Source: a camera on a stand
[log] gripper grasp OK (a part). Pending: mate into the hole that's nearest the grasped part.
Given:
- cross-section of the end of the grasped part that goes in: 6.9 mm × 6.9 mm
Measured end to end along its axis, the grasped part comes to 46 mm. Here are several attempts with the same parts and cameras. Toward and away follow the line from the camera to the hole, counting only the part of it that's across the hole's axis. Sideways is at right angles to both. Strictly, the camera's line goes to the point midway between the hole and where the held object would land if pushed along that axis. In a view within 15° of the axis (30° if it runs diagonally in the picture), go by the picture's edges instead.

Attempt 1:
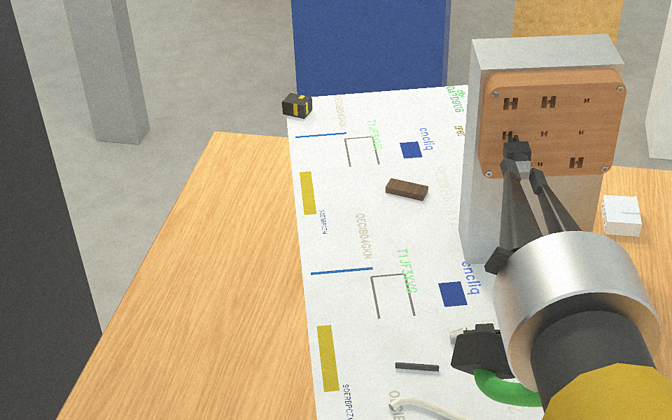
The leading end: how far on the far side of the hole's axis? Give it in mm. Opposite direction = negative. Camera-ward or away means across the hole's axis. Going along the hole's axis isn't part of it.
+3.3
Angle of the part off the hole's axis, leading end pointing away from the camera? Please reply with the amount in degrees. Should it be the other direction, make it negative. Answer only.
0
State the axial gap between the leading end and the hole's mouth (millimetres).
1.7 mm

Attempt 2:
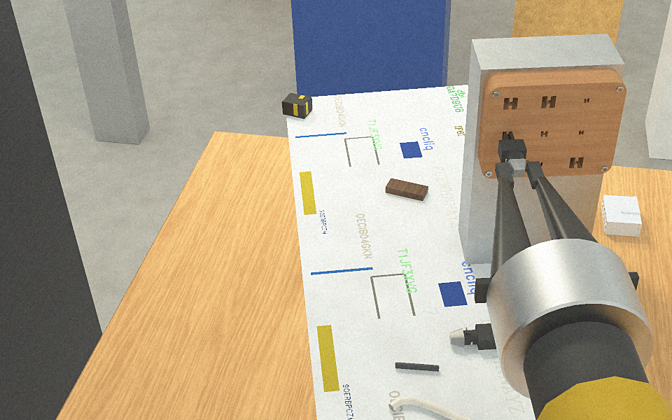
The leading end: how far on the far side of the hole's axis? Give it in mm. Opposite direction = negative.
0.0
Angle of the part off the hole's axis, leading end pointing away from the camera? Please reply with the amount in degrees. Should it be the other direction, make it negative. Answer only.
0
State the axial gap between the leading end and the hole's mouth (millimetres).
1.8 mm

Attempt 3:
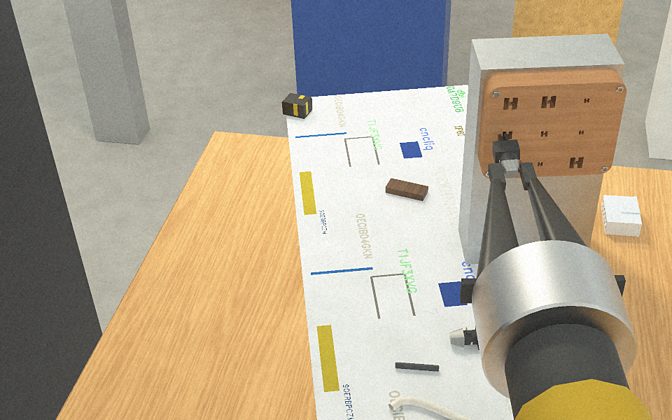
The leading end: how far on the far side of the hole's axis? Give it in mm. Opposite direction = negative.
-1.9
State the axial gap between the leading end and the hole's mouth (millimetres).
3.4 mm

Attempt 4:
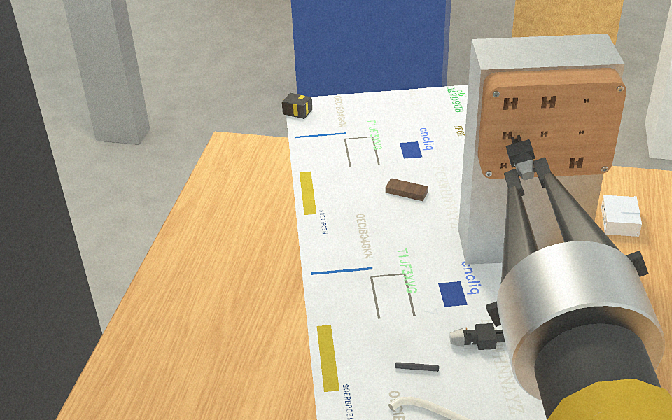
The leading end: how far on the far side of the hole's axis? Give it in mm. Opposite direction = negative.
+5.6
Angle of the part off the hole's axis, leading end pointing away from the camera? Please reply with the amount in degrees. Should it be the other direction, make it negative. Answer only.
0
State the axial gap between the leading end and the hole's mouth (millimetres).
0.4 mm
